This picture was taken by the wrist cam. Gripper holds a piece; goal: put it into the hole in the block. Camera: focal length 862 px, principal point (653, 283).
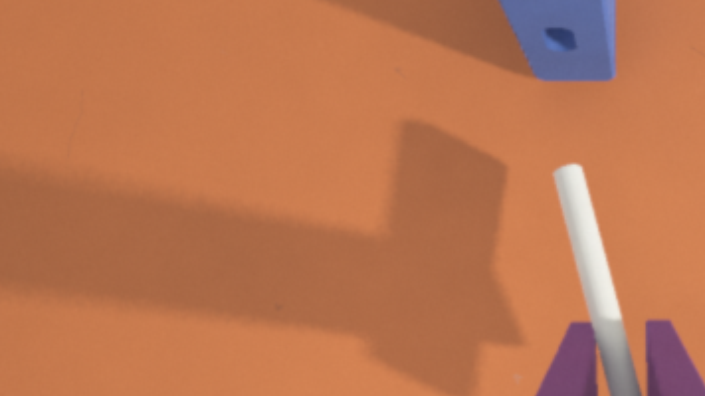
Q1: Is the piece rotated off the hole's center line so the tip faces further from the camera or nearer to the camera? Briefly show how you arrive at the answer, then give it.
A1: If it were straight, the piece would be seen about 82° from end-on
It's seen about 67° from end-on
Its tail end leans 82 - 67 = 15° nearer to the camera, so its tip points further from the camera
=> Further
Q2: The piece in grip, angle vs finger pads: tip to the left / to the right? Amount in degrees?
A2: Left, 13°
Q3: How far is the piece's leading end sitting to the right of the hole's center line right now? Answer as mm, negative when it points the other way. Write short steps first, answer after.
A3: Tip at (569, 179), hole at (559, 39)
Gap along the axis ≈ 26.5 mm
Pushed straight in, it lands at (569, 61)
Its miss has a component of 10.0 px to the right
Scale that way ≈ 4.67 px/mm
Offset = 10.0 / 4.67 = 2.1 mm
=> 2.1
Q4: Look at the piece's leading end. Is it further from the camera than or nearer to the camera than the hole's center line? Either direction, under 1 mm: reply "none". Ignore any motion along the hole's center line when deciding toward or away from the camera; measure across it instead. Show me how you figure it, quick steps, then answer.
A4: Tip at (569, 179), hole at (559, 39)
Gap along the axis ≈ 26.5 mm
Pushed straight in, it lands at (569, 61)
Its miss has a component of 21.5 px further from the camera
Scale that way ≈ 1.36 px/mm
Offset = 21.5 / 1.36 = 15.8 mm
=> Further
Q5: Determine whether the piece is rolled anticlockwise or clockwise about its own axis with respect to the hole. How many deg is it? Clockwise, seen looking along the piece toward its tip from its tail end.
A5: Clockwise, 2°
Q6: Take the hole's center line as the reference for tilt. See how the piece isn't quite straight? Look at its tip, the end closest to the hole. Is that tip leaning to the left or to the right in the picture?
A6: Left
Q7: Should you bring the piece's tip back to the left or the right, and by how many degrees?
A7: The right, 14°
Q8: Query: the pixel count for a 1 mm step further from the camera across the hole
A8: 1.5
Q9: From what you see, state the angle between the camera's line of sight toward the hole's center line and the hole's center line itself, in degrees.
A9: 73°
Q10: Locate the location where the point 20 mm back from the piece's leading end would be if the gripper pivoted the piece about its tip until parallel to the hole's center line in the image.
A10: (569, 268)
